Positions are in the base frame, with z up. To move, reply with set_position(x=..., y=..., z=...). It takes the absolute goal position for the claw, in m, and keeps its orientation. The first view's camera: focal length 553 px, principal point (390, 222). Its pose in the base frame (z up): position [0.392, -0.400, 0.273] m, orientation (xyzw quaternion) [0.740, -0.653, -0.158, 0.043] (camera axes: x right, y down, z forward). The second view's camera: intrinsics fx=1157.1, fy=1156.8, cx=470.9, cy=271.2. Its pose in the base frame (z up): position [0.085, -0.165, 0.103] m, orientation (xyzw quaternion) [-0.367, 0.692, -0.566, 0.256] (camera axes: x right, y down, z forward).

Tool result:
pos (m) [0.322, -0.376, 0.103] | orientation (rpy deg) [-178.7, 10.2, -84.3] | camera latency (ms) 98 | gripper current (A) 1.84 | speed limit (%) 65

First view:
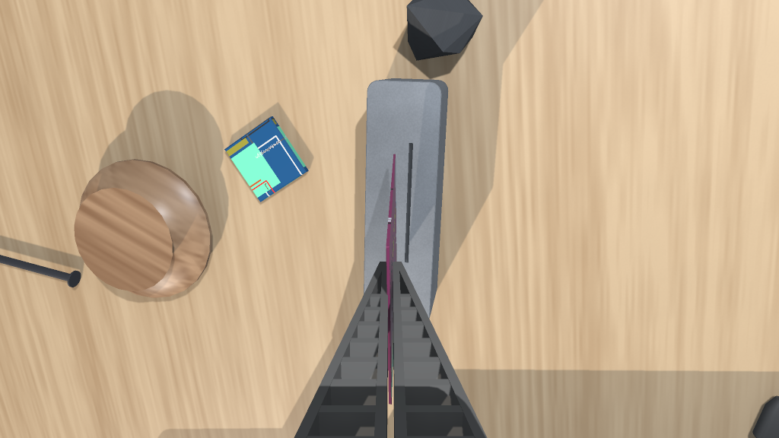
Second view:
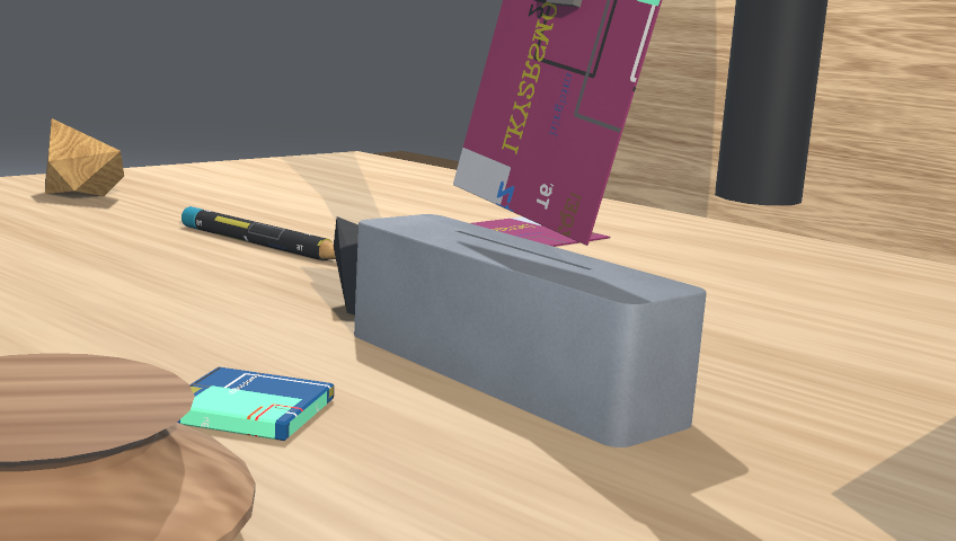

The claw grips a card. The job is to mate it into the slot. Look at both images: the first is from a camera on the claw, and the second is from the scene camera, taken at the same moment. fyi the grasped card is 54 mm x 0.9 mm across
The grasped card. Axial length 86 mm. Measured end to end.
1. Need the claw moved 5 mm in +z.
set_position(x=0.322, y=-0.376, z=0.108)
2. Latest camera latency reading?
98 ms
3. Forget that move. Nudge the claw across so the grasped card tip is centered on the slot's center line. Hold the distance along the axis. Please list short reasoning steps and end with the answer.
Now at [0.322, -0.376, 0.103]
Move by [0.002, -0.004, 0.000]
x: 0.322 + 0.002 = 0.324
y: -0.376 - 0.004 = -0.380
z: 0.103 + 0.000 = 0.103
=> set_position(x=0.324, y=-0.380, z=0.103)
